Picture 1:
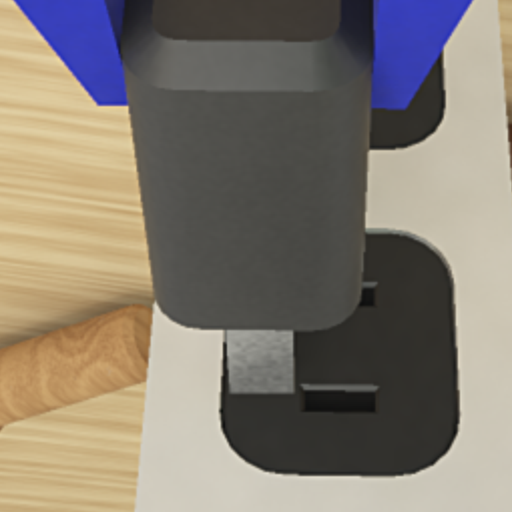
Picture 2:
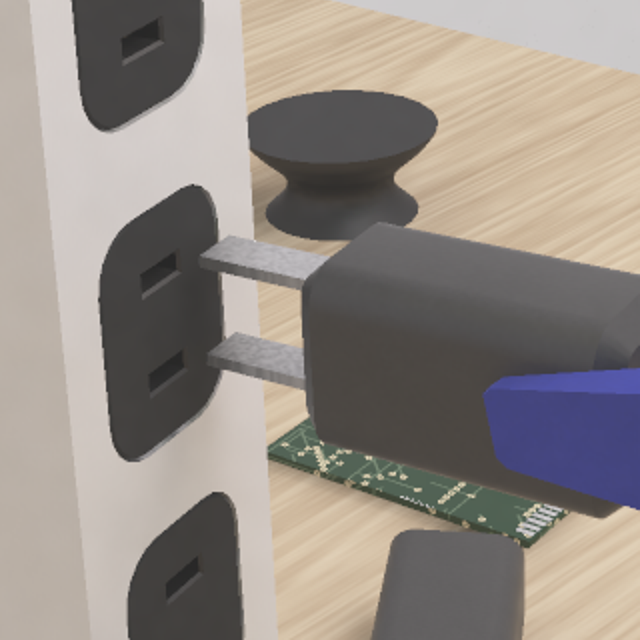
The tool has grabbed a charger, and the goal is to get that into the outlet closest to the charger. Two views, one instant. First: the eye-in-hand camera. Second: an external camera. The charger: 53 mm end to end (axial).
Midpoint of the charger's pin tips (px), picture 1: (264, 334)
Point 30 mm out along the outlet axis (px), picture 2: (397, 381)
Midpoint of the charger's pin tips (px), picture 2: (215, 299)
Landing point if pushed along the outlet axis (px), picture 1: (264, 343)
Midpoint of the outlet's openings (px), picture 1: (340, 344)
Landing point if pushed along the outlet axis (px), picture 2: (202, 296)
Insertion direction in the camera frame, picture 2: [-0.78, -0.16, 0.60]
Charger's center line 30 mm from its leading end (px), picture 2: (447, 354)
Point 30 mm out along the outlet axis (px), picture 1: (345, 164)
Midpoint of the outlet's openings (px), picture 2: (165, 323)
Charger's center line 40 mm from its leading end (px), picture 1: (253, 74)
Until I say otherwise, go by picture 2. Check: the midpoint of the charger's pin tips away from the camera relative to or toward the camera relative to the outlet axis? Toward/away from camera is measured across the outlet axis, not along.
Away
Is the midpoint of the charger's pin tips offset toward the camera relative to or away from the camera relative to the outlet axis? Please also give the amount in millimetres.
Away, 6.7 mm
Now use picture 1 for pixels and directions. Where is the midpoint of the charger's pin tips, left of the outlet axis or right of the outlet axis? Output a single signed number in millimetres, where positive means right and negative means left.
-7.8
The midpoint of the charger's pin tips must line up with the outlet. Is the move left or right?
Right
